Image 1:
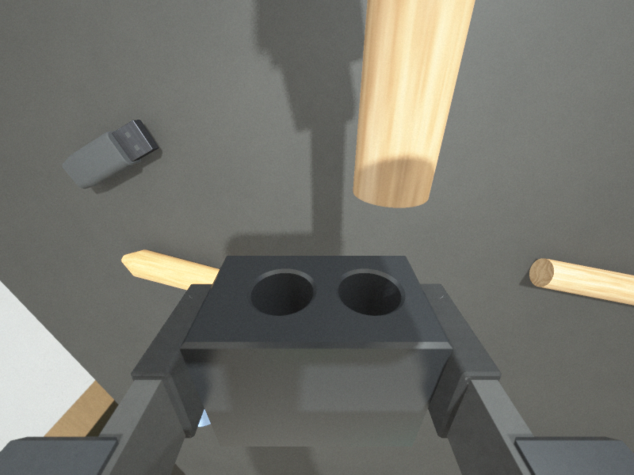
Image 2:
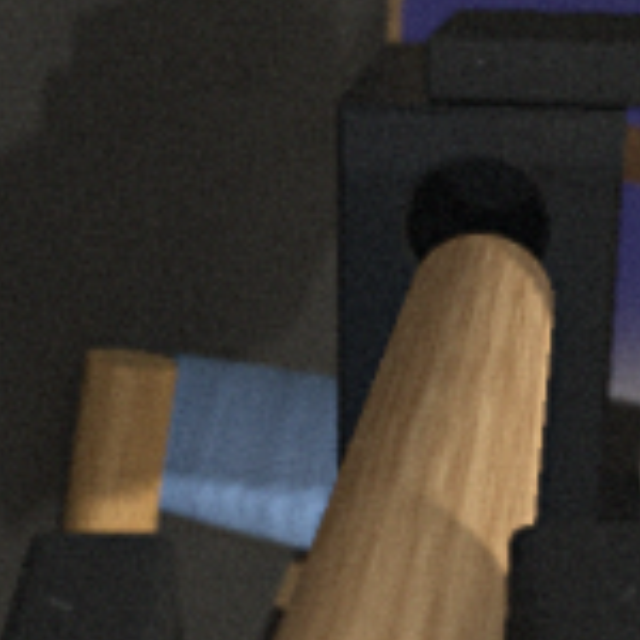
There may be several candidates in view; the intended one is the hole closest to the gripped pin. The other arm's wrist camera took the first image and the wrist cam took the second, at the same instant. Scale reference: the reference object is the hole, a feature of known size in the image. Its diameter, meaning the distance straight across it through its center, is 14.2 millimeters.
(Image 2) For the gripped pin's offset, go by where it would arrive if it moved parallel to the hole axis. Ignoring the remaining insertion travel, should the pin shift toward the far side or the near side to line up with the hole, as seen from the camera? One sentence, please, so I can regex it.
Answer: It should shift toward the far side.
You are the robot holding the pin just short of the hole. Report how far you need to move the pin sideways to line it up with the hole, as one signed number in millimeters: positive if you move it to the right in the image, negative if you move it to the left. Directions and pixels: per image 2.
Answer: -2.4 mm
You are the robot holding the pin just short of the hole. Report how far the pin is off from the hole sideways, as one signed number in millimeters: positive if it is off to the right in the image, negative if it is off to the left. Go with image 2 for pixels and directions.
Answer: +2.4 mm
